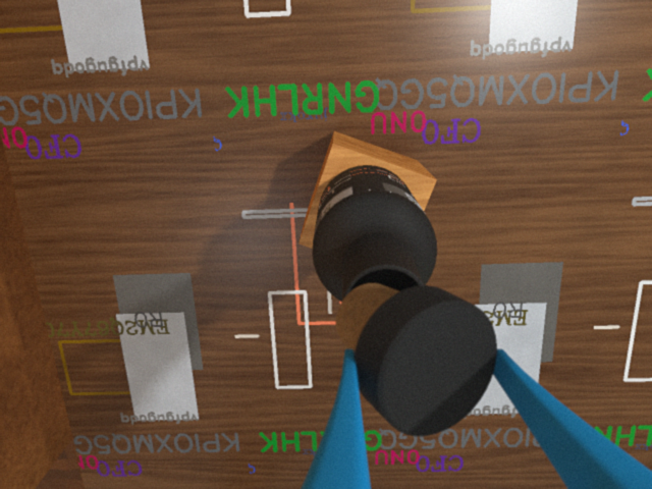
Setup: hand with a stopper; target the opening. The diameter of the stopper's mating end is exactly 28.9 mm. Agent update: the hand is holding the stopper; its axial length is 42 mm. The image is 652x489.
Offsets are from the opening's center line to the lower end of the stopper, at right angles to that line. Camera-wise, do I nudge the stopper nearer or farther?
farther

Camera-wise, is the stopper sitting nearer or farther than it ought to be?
nearer
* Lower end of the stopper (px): (366, 316)
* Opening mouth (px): (385, 305)
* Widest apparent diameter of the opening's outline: 79 px
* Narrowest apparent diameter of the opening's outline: 71 px
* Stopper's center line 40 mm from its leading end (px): (438, 368)
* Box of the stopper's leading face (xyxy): [335, 283, 396, 348]
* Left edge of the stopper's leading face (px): (336, 329)
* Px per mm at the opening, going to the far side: 2.4
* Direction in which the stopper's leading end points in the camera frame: [-0.43, -0.24, 0.87]
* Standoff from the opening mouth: 16 mm
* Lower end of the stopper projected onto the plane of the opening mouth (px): (364, 297)
